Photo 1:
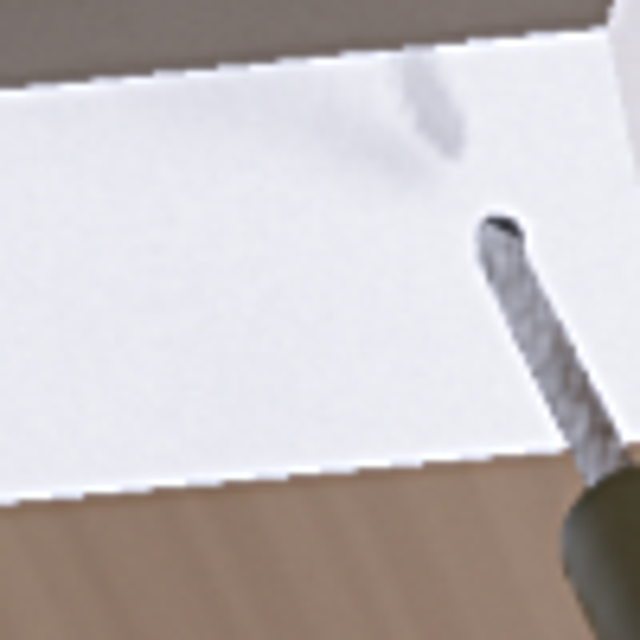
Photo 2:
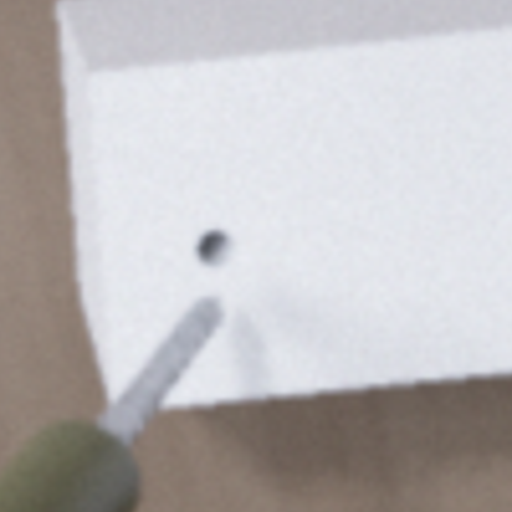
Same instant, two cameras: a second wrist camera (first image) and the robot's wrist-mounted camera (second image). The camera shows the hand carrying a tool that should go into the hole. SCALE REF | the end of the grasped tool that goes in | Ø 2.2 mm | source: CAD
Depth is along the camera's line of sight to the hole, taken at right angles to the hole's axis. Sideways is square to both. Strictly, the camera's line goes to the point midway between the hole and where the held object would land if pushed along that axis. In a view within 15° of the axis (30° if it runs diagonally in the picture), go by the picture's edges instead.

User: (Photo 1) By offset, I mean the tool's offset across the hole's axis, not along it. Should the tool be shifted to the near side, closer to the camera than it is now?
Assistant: No
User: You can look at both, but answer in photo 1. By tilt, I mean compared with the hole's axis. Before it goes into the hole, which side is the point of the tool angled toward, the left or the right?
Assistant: It's angled toward the left.
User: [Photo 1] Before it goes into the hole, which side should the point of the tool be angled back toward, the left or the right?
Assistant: It should be angled back toward the right.
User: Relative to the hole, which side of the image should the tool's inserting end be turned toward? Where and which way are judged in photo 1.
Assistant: Right
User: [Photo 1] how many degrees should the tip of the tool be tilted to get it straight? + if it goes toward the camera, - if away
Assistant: +10°
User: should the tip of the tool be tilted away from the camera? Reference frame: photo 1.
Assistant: no
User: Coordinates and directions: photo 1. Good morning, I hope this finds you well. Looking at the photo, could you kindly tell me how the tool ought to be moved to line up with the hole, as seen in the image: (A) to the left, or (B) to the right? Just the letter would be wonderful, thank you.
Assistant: B
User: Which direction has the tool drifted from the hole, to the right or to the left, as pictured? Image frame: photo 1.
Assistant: It has drifted to the left.
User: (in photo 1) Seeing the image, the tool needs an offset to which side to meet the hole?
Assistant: The right
